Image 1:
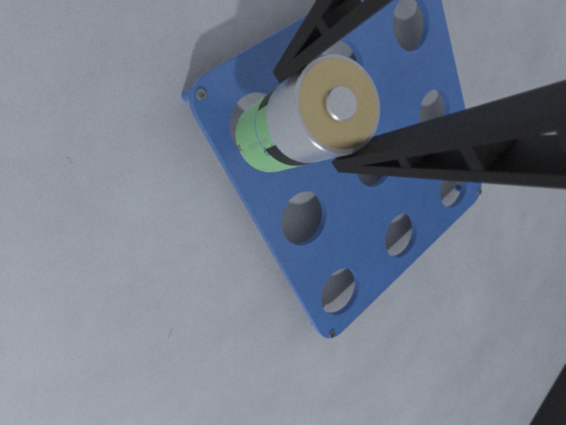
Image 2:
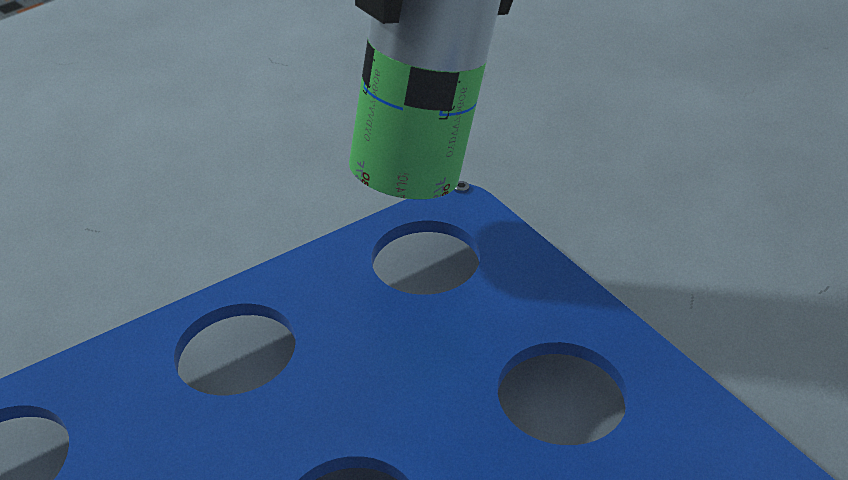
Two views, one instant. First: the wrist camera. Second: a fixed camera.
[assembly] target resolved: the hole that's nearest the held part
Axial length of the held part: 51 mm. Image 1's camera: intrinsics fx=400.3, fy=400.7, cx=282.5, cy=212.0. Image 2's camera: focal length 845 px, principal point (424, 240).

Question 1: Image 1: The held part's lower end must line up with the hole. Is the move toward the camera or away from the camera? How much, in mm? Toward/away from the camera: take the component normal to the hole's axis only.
away, 7 mm
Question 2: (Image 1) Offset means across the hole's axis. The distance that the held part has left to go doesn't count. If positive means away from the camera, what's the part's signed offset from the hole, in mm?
-7 mm
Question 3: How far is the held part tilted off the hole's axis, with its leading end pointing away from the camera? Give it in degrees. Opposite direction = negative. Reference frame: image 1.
9
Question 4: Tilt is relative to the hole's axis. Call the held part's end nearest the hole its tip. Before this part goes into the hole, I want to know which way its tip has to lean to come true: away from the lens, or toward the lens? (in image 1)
Toward the lens
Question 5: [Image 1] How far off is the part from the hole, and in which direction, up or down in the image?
4 mm down
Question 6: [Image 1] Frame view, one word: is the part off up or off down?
down
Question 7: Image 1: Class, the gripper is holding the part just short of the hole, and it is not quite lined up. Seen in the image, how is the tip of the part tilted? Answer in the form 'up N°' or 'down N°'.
down 12°
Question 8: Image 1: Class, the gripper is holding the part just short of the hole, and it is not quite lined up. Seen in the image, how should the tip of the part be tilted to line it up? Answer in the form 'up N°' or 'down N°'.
up 12°
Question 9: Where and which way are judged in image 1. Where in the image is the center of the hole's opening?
(258, 125)
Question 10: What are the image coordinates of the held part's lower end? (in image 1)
(268, 137)
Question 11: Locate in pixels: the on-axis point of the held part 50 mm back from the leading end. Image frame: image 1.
(340, 104)
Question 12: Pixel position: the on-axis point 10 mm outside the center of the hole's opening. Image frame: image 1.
(270, 125)
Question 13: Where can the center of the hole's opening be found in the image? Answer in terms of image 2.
(425, 255)
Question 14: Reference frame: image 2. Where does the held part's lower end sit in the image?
(403, 171)
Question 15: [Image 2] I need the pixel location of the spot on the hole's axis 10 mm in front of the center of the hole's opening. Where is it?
(424, 224)
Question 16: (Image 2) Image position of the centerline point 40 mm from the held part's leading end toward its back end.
(435, 5)
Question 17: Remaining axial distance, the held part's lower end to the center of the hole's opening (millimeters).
21 mm
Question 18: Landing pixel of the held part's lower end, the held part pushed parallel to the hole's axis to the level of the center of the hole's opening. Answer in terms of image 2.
(408, 238)
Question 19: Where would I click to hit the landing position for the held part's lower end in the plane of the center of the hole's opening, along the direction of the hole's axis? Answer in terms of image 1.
(243, 134)
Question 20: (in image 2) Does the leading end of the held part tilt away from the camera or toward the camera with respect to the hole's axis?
toward
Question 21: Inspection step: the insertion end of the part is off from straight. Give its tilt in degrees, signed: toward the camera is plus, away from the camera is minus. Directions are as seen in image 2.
8°
